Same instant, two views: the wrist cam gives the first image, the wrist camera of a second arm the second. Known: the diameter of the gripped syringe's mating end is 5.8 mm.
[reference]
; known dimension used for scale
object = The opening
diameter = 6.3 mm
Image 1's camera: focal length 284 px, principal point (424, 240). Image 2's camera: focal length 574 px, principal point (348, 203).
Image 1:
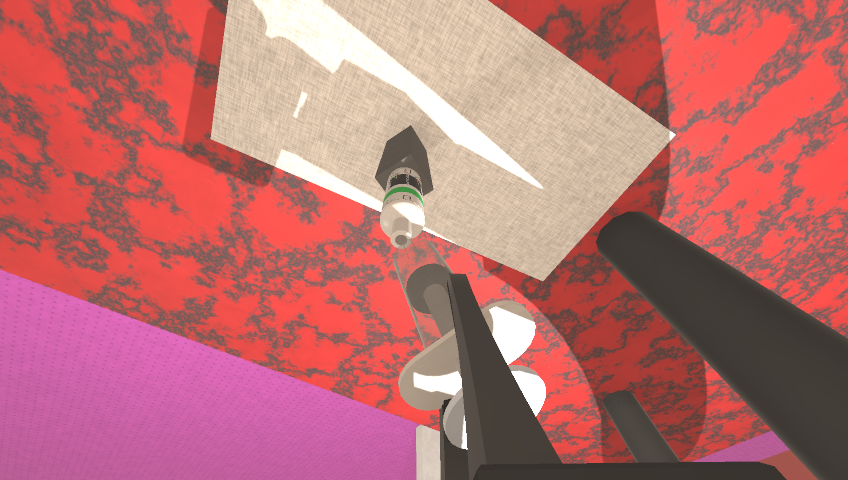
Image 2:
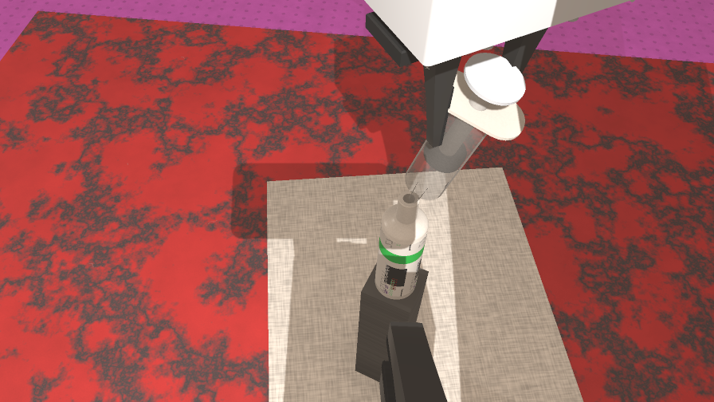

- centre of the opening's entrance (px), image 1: (401, 240)
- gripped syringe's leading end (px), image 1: (407, 242)
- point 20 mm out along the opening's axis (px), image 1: (399, 262)
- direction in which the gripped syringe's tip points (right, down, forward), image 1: [-0.27, -0.40, 0.88]
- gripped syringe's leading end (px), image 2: (413, 199)
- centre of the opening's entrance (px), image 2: (409, 198)
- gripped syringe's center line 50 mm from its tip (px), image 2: (451, 142)
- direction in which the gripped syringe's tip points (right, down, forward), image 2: [-0.24, 0.49, 0.84]
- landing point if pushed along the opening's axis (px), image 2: (412, 202)
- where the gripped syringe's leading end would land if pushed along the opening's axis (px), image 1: (407, 240)
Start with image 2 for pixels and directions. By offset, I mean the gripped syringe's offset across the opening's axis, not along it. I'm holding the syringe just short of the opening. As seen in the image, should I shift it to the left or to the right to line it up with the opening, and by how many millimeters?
To the left, 2.1 mm
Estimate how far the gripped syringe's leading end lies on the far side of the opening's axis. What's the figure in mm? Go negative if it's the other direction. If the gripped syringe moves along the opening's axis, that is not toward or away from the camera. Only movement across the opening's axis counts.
-2.3
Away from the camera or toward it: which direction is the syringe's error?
Toward the camera.
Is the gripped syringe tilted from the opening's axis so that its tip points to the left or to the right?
left
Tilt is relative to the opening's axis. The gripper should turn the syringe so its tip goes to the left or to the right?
So the tip goes to the right.
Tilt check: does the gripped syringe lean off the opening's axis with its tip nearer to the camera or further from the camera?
further
